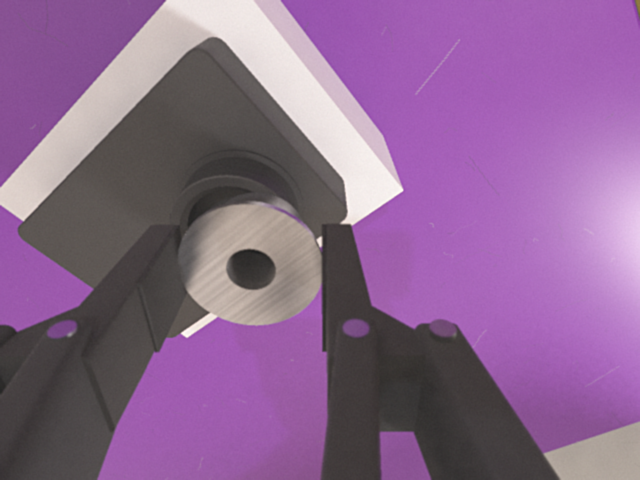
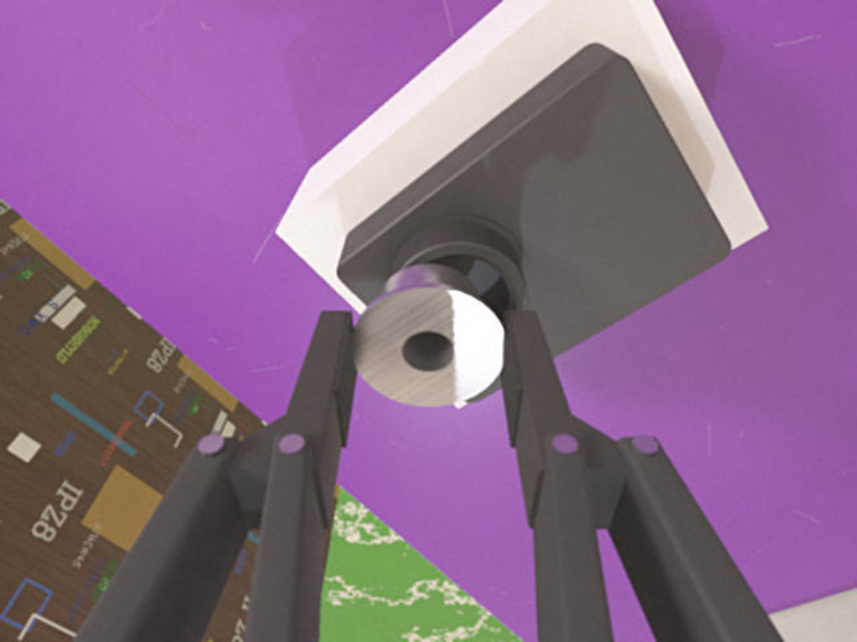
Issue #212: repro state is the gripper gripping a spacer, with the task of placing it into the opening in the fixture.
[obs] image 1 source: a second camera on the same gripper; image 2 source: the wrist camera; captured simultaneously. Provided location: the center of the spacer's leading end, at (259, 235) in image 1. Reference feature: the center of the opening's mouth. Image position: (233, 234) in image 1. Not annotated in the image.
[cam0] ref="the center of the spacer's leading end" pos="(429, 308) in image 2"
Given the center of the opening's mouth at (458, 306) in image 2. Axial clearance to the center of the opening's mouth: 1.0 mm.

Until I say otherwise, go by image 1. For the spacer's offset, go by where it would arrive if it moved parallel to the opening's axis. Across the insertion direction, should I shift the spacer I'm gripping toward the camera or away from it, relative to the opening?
I should shift it away from the camera.

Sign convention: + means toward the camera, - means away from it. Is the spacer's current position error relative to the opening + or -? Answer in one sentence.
The error is +.

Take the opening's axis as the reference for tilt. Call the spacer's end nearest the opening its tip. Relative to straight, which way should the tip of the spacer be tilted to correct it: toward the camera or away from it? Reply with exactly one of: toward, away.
toward

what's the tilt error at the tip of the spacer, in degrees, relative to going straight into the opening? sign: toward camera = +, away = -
-3°
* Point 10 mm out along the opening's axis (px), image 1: (227, 252)
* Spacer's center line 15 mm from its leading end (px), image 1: (253, 261)
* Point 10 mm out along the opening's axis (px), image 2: (459, 326)
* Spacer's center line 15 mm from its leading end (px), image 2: (428, 341)
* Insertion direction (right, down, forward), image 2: [0.01, -0.56, 0.83]
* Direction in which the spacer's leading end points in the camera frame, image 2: [0.02, -0.60, 0.80]
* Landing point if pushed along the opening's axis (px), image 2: (429, 306)
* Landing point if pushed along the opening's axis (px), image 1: (259, 233)
